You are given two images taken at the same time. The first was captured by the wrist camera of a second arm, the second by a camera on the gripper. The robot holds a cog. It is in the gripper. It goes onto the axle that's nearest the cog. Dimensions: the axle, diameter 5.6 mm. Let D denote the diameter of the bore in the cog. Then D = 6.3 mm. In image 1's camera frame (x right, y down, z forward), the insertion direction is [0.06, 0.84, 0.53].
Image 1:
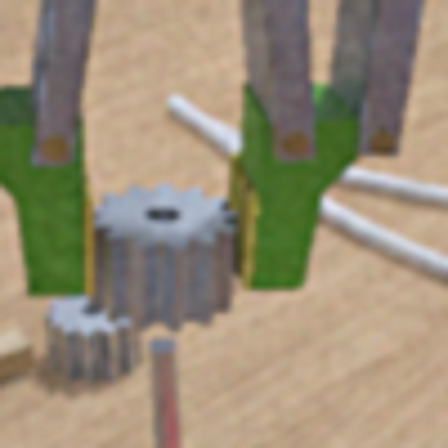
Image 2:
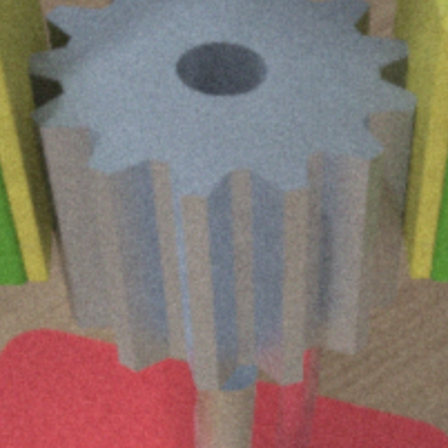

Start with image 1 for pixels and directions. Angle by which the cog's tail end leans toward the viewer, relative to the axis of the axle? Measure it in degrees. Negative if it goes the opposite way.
-0.8
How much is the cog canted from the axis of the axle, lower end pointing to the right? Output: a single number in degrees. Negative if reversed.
-4.4
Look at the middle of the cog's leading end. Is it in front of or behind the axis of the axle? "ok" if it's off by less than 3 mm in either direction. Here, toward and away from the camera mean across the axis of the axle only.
ok
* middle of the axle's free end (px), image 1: [162, 344]
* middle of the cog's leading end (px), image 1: [160, 295]
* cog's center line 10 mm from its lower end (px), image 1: [162, 246]
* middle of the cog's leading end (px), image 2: [230, 269]
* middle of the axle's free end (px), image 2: [227, 369]
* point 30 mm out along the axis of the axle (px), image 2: [243, 25]
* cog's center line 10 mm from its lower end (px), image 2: [225, 156]
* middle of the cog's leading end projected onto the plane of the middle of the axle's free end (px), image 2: [226, 369]
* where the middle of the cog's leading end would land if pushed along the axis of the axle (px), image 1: [163, 344]
